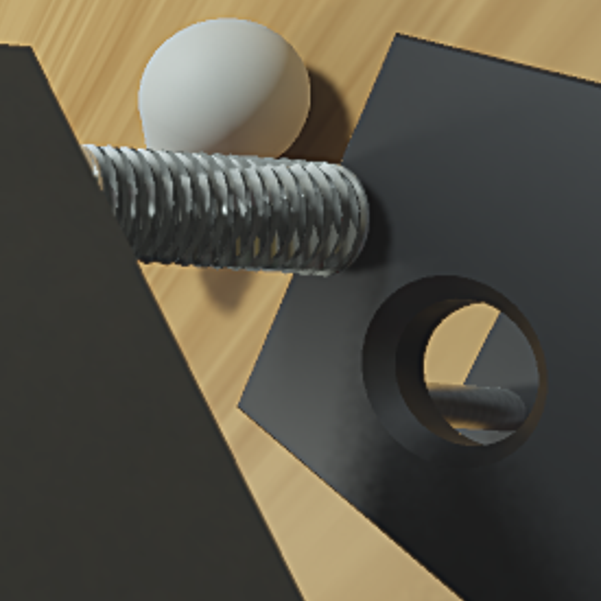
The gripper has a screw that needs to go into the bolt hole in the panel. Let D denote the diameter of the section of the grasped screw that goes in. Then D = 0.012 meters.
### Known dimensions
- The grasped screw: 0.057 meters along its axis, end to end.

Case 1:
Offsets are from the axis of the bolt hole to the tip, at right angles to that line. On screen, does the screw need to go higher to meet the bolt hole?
No

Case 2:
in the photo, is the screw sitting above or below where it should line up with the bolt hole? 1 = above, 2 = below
1

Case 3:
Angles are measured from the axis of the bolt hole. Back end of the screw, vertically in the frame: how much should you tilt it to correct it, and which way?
4°, up

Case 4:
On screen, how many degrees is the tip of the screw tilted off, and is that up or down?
4°, up

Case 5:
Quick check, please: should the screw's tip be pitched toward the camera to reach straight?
No

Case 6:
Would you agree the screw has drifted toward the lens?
No
